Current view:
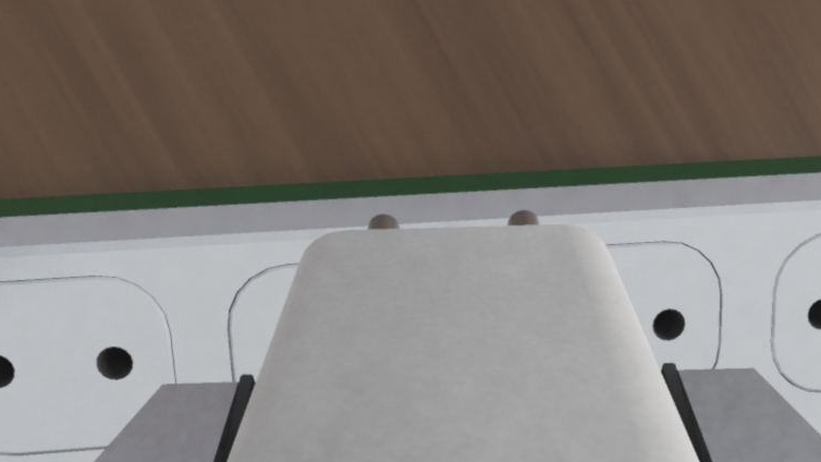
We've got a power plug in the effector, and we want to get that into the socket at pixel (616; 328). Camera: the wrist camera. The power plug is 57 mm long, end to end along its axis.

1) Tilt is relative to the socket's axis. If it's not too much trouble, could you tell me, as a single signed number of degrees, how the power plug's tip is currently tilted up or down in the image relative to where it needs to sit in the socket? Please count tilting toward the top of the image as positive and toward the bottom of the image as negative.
+11.5°

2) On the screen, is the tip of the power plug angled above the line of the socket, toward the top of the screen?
Yes

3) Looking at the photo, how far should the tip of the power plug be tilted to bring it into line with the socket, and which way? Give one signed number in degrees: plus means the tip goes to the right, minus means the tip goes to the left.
-4.4°

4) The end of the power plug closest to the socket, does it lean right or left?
It leans right.

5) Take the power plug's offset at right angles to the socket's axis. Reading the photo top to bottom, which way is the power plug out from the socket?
Toward the top

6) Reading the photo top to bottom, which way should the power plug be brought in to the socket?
Toward the bottom

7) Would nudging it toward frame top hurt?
Yes

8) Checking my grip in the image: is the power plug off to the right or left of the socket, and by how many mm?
Left, 31 mm

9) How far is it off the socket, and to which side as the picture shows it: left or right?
31 mm to the left

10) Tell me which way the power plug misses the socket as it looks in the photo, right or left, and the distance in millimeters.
Left, 31 millimeters
